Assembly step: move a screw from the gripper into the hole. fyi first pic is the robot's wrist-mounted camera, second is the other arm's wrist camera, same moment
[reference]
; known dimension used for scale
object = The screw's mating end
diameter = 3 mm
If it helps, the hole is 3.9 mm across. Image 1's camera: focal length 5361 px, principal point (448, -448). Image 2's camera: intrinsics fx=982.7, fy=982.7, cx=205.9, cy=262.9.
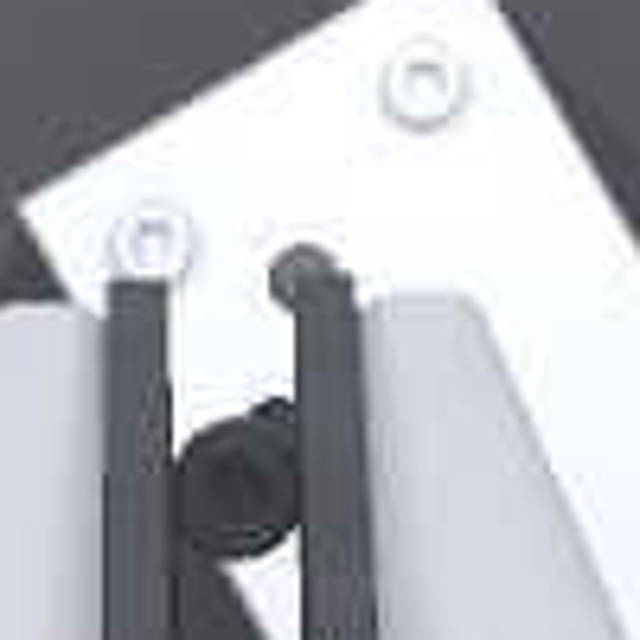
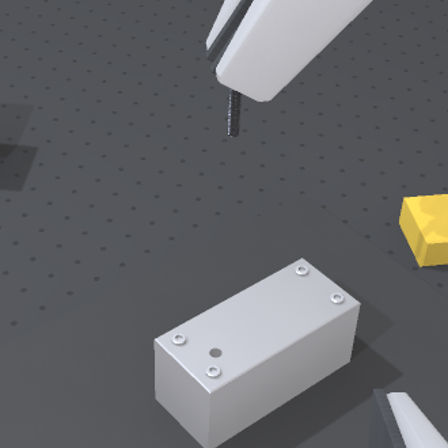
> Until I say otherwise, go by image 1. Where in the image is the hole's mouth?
(304, 280)
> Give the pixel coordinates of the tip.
(278, 434)
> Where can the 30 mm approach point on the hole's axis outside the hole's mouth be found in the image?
(296, 310)
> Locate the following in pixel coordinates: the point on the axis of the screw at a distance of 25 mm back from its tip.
(238, 488)
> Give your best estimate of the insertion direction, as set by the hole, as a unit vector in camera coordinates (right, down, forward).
[-0.01, 0.09, 1.00]
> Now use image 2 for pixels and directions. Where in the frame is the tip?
(233, 134)
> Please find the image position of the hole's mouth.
(215, 352)
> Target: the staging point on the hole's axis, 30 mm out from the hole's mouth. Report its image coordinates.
(218, 281)
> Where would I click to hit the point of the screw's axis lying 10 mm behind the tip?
(235, 101)
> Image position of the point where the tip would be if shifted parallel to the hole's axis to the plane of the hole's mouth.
(222, 352)
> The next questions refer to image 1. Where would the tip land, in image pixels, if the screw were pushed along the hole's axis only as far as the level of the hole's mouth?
(306, 318)
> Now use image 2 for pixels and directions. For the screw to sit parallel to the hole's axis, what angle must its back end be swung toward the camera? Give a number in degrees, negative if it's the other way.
-2
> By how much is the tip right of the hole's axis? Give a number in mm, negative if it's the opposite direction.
2.0
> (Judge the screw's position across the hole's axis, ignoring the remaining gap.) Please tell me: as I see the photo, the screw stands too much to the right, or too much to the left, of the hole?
Too much to the right
